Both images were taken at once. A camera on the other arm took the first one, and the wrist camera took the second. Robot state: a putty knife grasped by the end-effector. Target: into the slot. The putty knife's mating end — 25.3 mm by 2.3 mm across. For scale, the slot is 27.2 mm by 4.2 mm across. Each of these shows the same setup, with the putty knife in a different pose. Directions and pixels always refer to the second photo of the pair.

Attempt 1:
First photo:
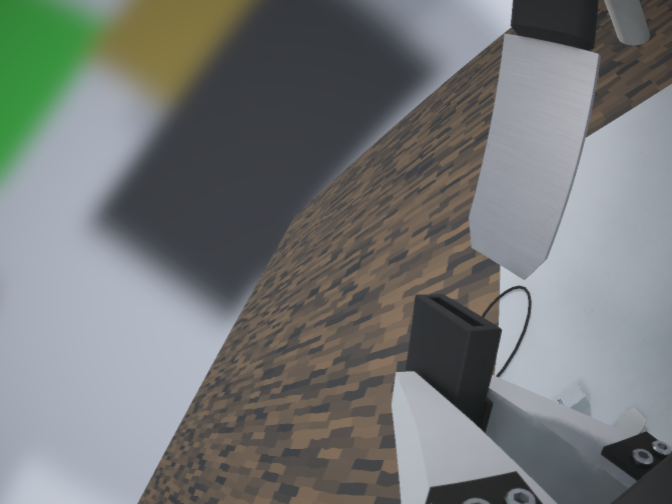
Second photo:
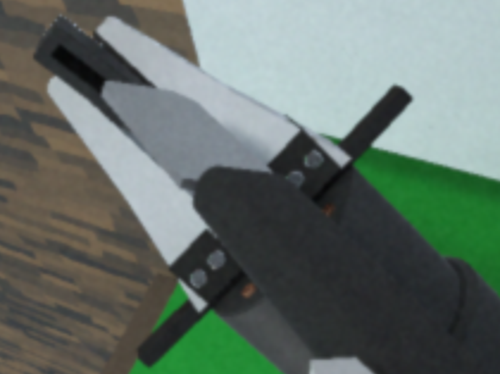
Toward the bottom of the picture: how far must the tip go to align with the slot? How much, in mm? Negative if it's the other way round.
0.5
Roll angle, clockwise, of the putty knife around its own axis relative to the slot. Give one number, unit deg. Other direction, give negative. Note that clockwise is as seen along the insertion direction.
-25.2
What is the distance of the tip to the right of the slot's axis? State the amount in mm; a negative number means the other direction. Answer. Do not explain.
11.1
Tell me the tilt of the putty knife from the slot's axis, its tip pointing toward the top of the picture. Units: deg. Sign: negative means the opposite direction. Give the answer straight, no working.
10.5

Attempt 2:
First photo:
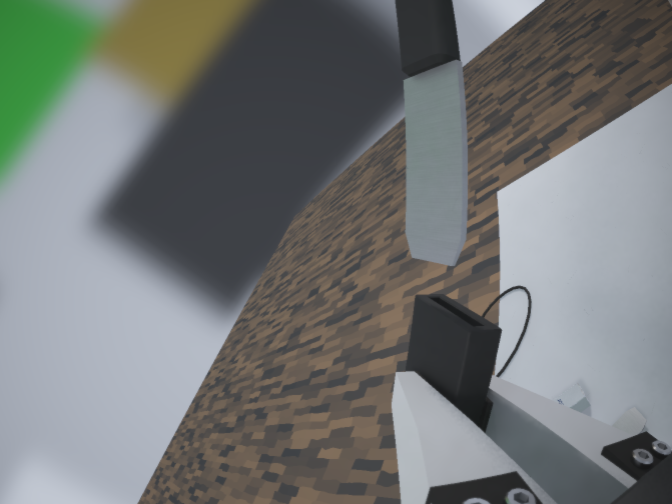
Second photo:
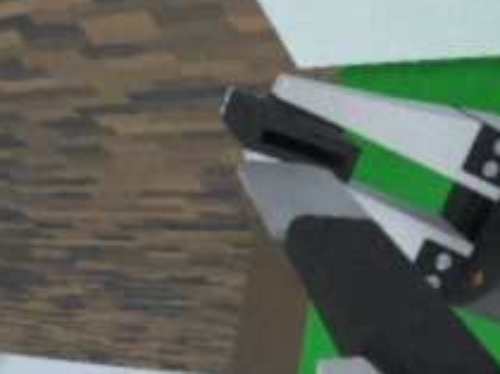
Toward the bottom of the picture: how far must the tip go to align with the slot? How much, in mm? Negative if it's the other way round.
-1.0
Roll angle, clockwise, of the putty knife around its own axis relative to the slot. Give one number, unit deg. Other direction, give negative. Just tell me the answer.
-14.4
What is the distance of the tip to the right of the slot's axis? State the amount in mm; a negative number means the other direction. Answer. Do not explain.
-10.7
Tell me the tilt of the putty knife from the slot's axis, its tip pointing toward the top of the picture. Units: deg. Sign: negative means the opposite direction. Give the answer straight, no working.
-0.7
